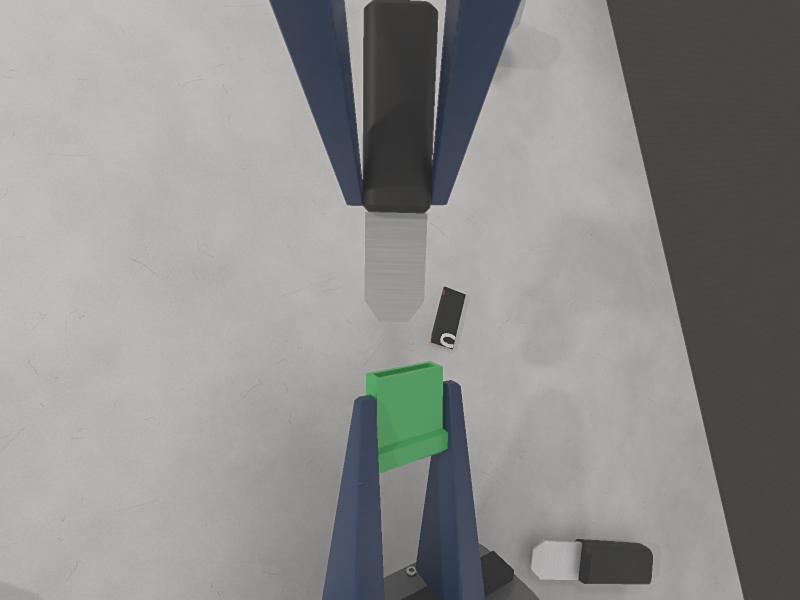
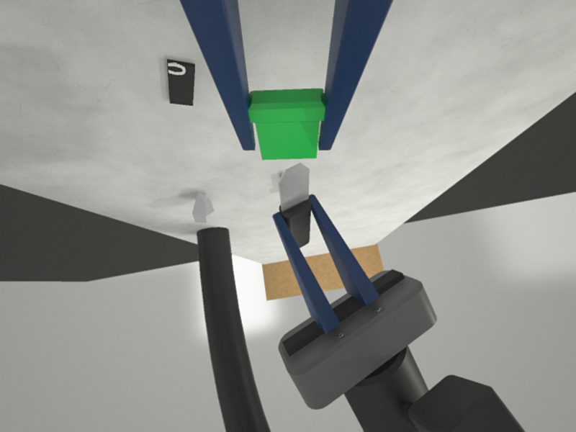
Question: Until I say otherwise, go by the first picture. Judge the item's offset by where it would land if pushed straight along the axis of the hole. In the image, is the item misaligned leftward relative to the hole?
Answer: Yes
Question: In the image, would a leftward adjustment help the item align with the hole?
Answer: No
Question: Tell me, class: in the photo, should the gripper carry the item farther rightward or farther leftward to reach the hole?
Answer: It should carry it farther rightward.
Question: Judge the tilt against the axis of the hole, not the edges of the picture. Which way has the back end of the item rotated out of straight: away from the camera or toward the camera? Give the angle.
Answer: Toward the camera, 4°
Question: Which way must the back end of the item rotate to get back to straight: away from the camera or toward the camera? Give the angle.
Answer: Away from the camera, 4°
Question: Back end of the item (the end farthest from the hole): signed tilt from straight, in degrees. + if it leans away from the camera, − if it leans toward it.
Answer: -4°
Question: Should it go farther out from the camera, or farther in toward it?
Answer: Farther in toward the camera, 3 mm.
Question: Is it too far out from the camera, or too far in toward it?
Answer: Too far out from the camera, 3 mm.
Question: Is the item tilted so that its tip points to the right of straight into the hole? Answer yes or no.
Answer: no
